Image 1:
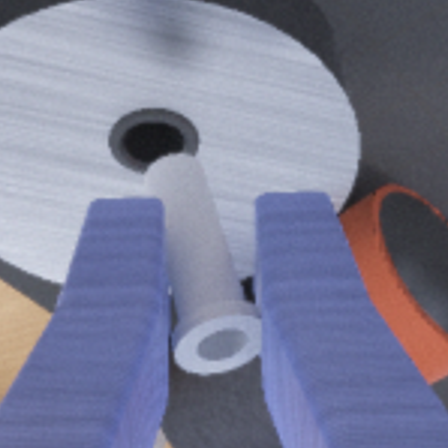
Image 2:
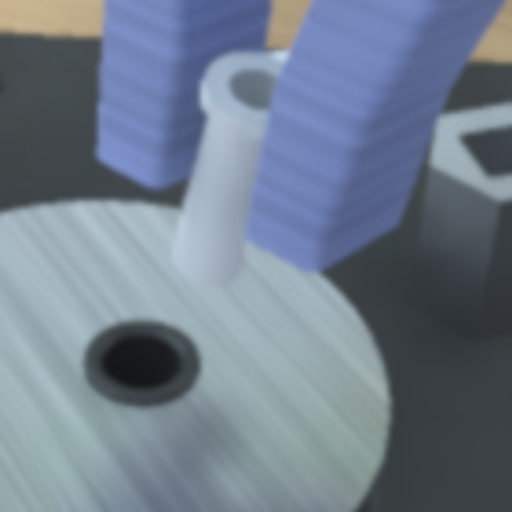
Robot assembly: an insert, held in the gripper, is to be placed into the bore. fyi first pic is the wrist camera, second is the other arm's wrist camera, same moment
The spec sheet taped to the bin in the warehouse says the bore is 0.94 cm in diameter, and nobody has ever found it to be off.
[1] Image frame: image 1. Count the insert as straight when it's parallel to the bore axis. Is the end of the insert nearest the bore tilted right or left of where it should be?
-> left
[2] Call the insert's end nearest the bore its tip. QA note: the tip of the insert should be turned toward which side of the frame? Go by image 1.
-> Right
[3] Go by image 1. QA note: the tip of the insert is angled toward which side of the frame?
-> Left
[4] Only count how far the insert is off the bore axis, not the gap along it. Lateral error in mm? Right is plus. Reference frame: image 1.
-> 3 mm
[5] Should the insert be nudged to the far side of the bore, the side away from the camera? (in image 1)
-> Yes
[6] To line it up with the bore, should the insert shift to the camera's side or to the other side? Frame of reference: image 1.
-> the other side
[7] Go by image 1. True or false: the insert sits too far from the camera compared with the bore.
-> False
